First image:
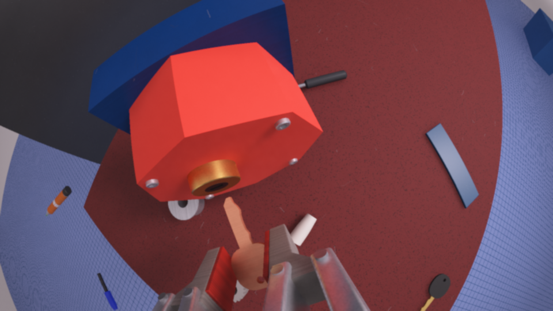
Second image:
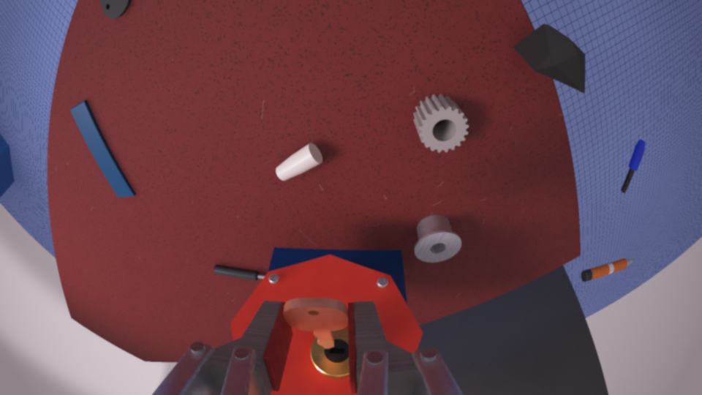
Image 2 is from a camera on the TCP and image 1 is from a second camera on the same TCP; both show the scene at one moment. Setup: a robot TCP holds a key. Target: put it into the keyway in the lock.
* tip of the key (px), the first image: [228, 197]
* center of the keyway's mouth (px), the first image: [216, 187]
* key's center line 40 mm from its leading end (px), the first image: [257, 271]
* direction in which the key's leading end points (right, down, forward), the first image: [-0.38, -0.87, 0.30]
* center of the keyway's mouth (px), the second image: [337, 350]
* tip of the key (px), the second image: [327, 345]
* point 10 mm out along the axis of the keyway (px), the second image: [336, 344]
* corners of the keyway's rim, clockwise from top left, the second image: [329, 347], [344, 348], [344, 353], [329, 353]
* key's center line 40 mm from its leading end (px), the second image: [315, 313]
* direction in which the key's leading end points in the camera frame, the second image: [0.03, 0.74, 0.67]
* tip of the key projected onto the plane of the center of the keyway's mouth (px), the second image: [328, 350]
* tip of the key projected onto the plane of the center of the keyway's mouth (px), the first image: [224, 184]
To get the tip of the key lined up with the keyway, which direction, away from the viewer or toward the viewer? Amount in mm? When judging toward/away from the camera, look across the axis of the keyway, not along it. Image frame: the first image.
away, 1.4 mm
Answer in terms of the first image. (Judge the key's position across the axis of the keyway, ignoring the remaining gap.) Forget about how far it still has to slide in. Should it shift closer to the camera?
No
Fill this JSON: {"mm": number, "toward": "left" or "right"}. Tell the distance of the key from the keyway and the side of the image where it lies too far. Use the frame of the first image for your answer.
{"mm": 4.2, "toward": "right"}
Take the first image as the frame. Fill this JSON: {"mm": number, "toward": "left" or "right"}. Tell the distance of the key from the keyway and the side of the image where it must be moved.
{"mm": 4.2, "toward": "left"}
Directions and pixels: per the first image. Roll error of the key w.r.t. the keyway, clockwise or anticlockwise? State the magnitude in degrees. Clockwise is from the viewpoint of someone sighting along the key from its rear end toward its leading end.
anticlockwise, 3°
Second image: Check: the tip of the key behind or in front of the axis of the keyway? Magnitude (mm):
behind, 1.2 mm
